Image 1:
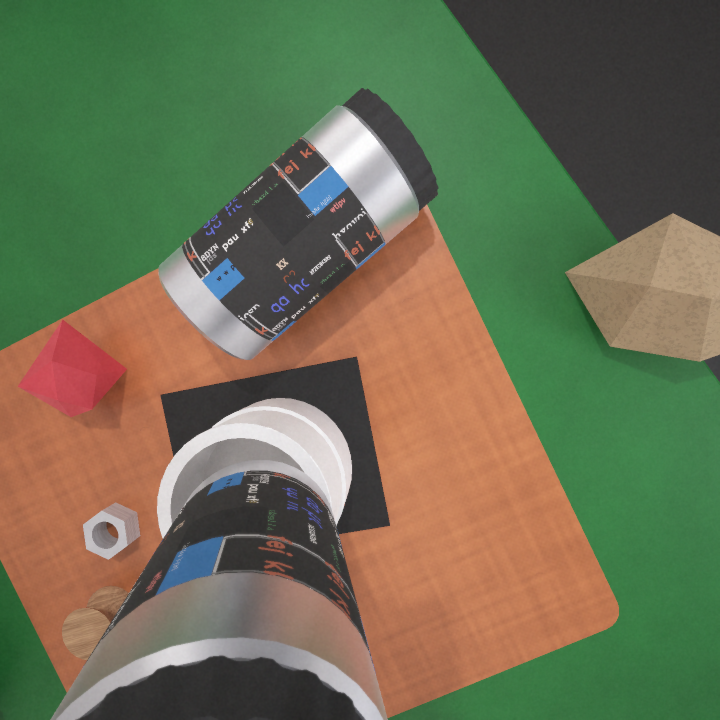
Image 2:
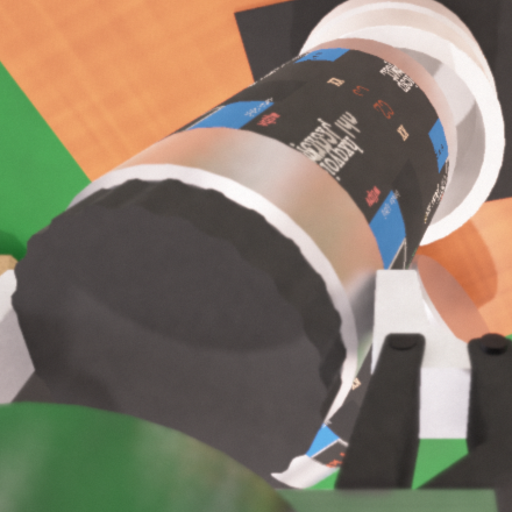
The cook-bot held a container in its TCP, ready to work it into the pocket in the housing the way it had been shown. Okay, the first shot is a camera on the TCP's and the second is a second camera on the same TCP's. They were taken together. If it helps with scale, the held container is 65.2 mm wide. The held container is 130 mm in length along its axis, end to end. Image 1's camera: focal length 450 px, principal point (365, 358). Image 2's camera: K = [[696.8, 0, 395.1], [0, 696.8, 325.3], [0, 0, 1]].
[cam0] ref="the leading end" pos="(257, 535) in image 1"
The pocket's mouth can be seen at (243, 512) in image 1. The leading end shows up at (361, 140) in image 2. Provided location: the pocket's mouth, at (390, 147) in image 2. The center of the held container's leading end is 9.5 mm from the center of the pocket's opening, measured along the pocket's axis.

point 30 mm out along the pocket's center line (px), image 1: (216, 543)
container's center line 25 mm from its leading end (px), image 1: (253, 564)
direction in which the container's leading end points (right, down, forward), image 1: [-0.17, -0.04, 0.98]
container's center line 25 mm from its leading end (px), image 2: (339, 165)
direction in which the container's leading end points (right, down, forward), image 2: [0.24, -0.53, 0.81]
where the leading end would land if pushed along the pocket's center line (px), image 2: (363, 131)
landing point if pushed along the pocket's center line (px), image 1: (264, 525)
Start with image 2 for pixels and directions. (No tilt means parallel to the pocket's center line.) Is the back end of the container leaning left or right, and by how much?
Left, 14°
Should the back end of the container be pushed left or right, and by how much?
Right, 14°
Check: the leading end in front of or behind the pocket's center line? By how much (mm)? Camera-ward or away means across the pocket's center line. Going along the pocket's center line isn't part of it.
4.8 mm in front
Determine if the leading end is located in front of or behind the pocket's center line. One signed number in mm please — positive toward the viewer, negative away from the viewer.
+4.8
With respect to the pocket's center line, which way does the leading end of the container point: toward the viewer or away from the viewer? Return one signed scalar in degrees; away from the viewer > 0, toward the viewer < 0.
-2
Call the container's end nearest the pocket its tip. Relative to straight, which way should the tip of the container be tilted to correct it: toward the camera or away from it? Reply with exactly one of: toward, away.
away
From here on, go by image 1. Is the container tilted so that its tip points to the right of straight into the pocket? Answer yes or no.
no
